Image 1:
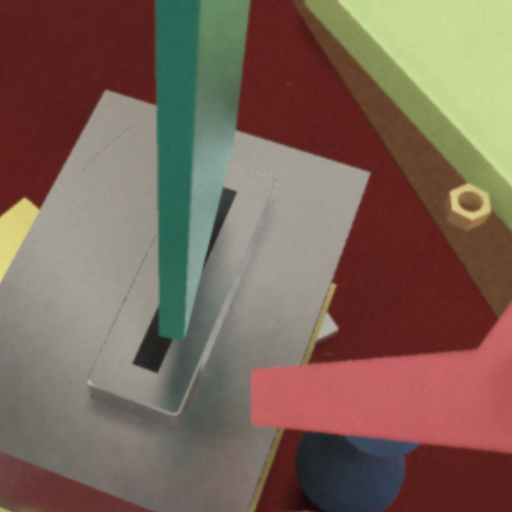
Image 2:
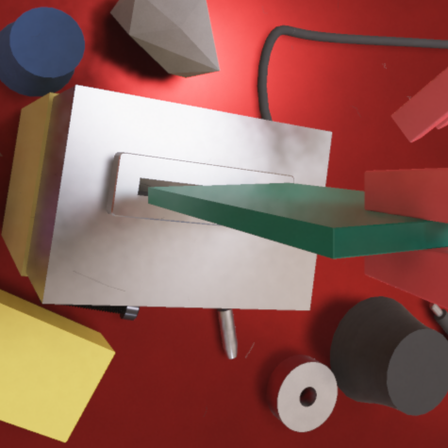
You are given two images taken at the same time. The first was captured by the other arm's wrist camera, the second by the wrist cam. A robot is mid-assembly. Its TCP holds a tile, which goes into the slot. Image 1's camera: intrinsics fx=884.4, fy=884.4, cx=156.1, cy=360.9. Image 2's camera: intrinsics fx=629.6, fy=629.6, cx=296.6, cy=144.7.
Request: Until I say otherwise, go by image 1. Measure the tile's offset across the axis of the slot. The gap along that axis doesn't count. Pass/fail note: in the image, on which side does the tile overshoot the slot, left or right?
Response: Right
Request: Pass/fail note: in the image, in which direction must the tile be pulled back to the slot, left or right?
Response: Left
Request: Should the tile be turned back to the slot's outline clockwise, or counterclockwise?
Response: clockwise
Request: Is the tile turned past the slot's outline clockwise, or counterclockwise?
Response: counterclockwise
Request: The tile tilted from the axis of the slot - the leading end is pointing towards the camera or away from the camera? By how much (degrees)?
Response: away, 0.8 deg
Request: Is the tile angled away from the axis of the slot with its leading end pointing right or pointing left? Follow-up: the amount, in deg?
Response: right, 0.3 deg
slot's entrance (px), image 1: (187, 273)
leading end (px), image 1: (198, 235)
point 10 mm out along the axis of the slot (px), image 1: (188, 245)
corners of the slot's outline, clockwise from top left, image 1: (213, 183), (237, 191), (157, 373), (131, 364)
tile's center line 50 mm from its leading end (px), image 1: (212, 24)
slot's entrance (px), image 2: (209, 194)
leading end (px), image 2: (222, 192)
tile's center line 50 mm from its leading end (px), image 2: (311, 208)
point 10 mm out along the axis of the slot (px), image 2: (221, 196)
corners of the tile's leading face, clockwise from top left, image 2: (147, 187), (288, 182), (288, 197), (147, 203)
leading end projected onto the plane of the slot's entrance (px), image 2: (206, 189)
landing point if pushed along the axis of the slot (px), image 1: (195, 271)
